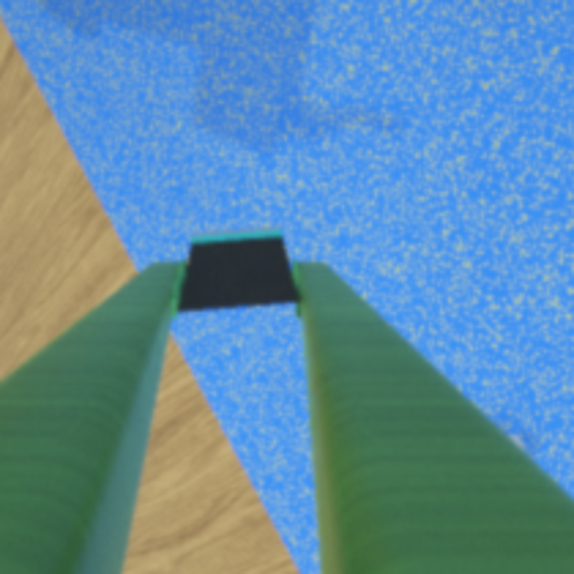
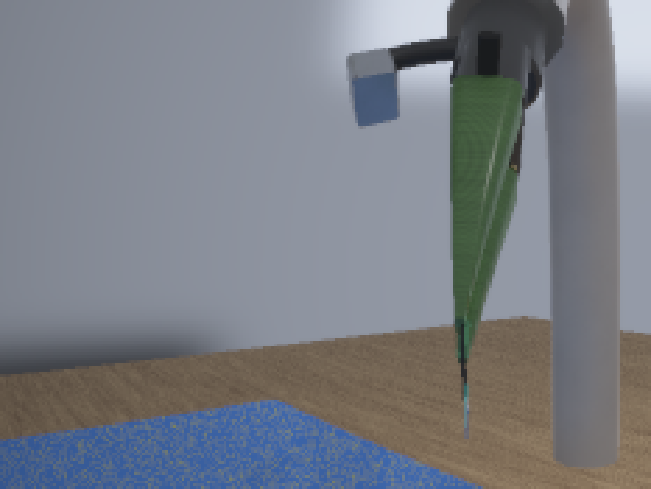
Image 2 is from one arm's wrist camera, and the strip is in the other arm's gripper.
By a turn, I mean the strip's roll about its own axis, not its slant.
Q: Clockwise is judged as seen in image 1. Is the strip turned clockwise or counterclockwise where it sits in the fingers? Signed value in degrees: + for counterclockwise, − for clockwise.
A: 4.2
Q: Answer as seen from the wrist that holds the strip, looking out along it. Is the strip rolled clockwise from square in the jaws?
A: no
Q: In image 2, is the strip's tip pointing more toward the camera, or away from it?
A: toward
